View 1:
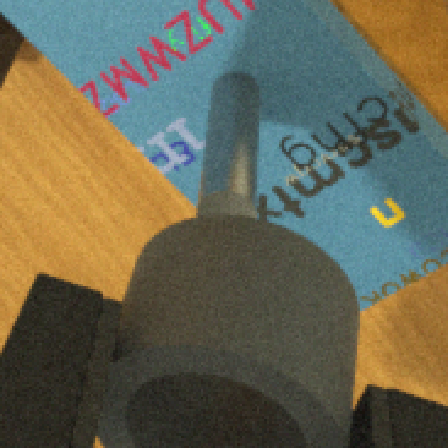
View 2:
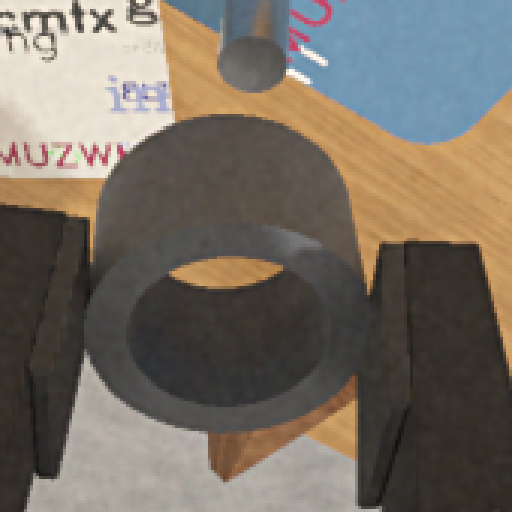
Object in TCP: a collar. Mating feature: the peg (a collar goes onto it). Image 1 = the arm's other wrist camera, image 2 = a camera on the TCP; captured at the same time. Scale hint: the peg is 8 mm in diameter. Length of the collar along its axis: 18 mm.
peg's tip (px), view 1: (226, 215)
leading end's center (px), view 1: (243, 299)
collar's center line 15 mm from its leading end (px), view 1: (219, 412)
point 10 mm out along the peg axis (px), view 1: (222, 265)
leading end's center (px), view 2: (223, 219)
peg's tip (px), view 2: (252, 65)
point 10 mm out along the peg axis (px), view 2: (247, 121)
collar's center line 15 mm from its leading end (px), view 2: (228, 315)
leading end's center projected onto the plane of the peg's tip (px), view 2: (236, 97)
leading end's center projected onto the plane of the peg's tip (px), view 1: (249, 191)

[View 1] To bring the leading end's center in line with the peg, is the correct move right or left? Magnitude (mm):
left, 2.7 mm

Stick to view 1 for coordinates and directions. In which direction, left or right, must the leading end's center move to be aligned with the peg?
left

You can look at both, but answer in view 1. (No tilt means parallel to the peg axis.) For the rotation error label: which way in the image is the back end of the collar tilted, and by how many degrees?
Left, 7°

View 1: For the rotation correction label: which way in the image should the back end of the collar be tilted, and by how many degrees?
Right, 7°

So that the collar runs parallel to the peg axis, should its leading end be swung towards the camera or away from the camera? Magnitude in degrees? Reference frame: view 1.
away, 6°

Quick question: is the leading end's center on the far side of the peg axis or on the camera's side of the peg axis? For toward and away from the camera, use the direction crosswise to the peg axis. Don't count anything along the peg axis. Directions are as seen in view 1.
camera's side

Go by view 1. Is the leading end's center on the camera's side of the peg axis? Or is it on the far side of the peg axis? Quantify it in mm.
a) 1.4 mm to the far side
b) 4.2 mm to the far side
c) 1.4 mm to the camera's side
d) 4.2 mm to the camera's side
d

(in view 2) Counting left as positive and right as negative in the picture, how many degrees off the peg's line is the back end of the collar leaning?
-5°

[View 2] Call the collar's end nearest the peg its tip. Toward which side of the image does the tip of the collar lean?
Left

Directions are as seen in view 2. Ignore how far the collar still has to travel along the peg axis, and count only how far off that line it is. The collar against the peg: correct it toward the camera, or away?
toward the camera

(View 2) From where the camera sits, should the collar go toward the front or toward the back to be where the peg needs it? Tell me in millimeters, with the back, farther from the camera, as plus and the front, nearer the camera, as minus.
-4.8 mm
